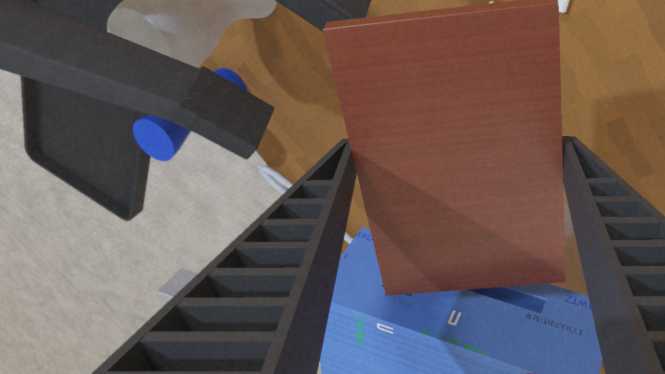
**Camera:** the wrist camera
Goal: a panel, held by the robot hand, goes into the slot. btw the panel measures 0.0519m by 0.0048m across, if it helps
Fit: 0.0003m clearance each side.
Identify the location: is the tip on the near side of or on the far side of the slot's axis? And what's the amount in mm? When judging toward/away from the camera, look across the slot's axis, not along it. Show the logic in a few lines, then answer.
Tip at (474, 283), slot at (460, 279)
Gap along the axis ≈ 6.6 mm
Pushed straight in, it lands at (473, 298)
Its miss has a component of 17.9 px to the near side
Scale that way ≈ 2.52 px/mm
Offset = 17.9 / 2.52 = 7.1 mm
=> Near side, 7.1 mm
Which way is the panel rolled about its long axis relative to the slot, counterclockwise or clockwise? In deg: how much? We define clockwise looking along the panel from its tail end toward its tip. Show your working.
Across its tip, its midline runs from (386, 290) to (564, 276)
Matched to the slot, that would run from (394, 268) to (563, 299)
So it's rolled about 20° counterclockwise
=> Counterclockwise, 20°
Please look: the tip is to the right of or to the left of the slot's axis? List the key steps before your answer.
Tip at (474, 283), slot at (460, 279)
Gap along the axis ≈ 6.6 mm
Pushed straight in, it lands at (473, 298)
Its miss has a component of 14.5 px right
Scale that way ≈ 3.31 px/mm
Offset = 14.5 / 3.31 = 4.4 mm
=> Right
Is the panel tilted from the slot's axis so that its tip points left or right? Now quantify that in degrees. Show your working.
Tip at (474, 283)
50 mm back along its center line: (455, 136)
If it were straight, that would be at (489, 142)
The difference has a component of 34.5 px left
At about 4.06 px/mm, that's 34.5 / 4.06 = 8.5 mm
Its tail end leans asin(8.5 / 50) = 10° that way, so its tip points right
=> Right, 10°
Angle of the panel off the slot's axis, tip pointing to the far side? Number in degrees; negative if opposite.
-3
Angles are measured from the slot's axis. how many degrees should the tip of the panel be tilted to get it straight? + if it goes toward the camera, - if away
-3°
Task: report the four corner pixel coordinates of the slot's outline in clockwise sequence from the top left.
(386, 249), (545, 299), (541, 312), (379, 260)
